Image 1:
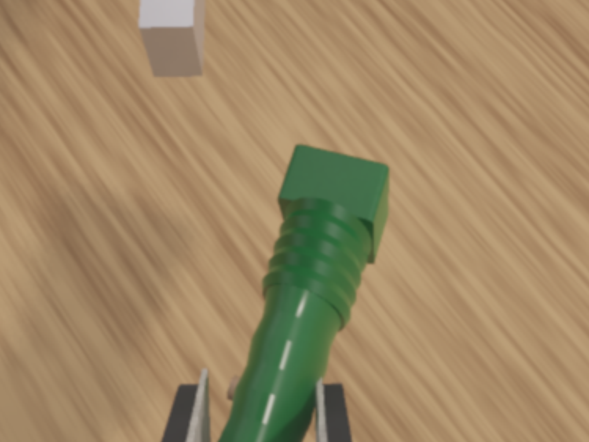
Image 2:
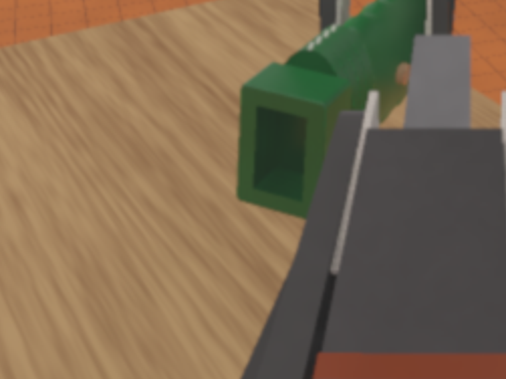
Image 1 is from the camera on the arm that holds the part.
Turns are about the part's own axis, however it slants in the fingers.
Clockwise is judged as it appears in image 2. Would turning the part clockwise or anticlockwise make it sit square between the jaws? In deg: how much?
anticlockwise, 6°
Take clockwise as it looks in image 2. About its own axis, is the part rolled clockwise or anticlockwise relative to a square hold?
clockwise
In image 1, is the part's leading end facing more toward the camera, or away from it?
away
